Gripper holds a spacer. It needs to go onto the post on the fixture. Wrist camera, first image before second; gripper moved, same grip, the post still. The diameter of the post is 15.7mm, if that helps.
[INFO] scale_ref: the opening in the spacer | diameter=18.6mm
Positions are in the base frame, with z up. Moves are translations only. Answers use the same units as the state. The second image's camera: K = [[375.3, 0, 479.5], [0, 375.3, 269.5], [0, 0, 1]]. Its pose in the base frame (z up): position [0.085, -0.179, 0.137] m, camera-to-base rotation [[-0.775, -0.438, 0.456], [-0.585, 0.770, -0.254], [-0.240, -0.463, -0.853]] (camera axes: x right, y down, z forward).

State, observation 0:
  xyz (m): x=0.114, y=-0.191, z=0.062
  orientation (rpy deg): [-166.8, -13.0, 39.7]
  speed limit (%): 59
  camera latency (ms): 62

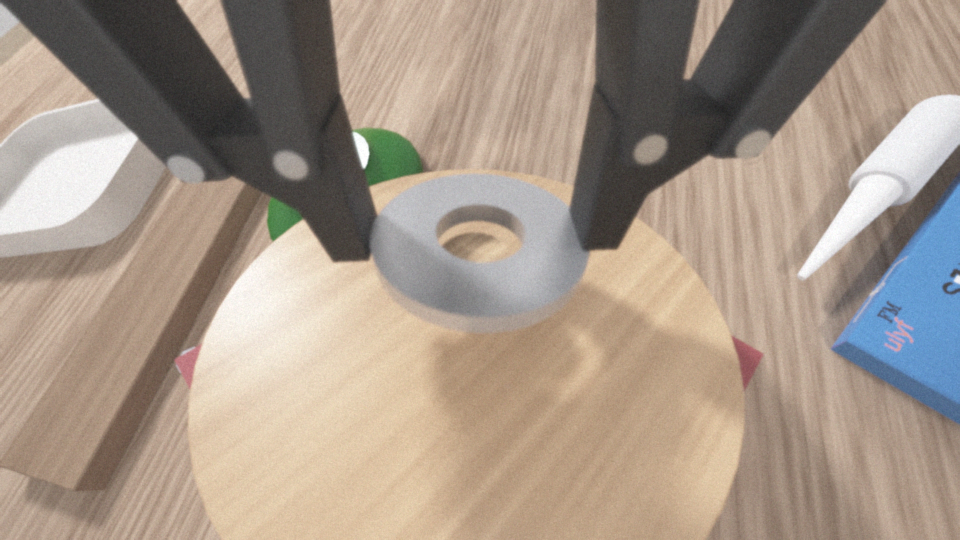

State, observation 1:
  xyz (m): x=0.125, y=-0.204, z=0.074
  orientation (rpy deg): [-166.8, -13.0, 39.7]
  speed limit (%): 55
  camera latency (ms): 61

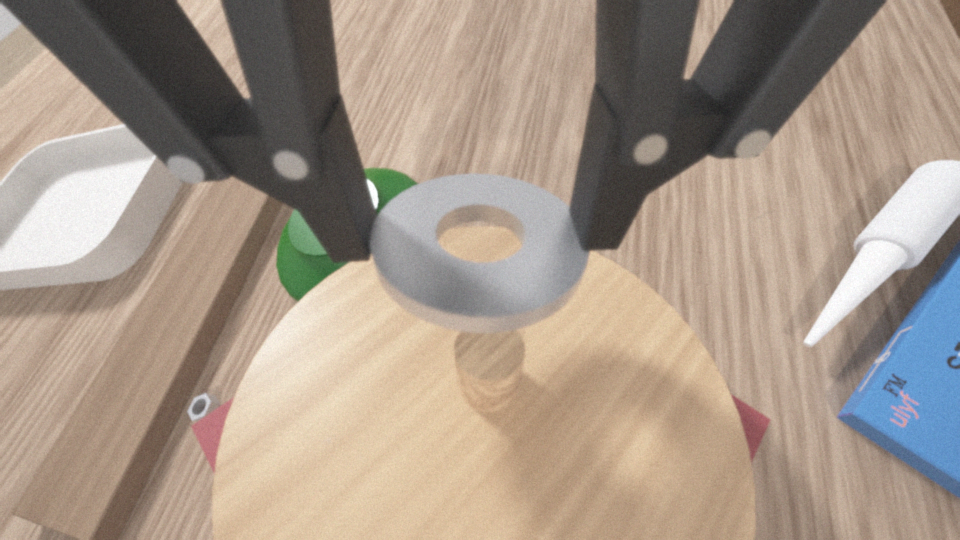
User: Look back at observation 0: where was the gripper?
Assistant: x=0.114, y=-0.191, z=0.062
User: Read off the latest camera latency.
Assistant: 61 ms
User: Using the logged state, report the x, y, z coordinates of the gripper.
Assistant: x=0.125, y=-0.204, z=0.074
